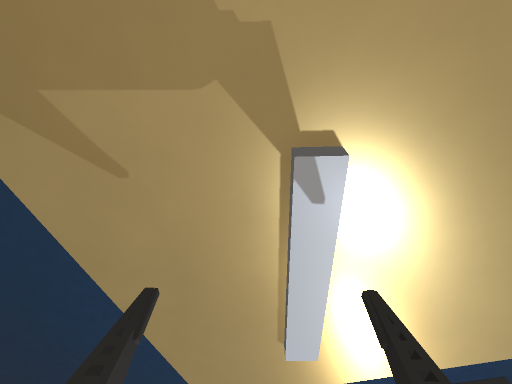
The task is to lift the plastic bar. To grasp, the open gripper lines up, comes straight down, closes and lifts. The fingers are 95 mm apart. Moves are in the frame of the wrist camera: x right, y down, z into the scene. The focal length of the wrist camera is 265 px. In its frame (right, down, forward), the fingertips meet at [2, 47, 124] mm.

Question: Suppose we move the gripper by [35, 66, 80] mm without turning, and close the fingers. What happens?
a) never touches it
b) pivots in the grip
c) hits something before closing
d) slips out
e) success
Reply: a

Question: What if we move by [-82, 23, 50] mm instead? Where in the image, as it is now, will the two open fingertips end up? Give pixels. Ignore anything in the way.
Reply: [62, 297] and [205, 299]

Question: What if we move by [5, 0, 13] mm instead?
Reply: [176, 281] and [360, 283]

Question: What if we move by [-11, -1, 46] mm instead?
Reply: [168, 261] and [315, 263]

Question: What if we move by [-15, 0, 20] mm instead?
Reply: [145, 276] and [318, 278]

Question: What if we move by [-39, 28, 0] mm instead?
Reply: [76, 349] and [277, 353]

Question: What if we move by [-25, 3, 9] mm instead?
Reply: [116, 290] and [303, 292]

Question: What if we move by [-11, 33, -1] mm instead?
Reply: [135, 362] and [339, 366]
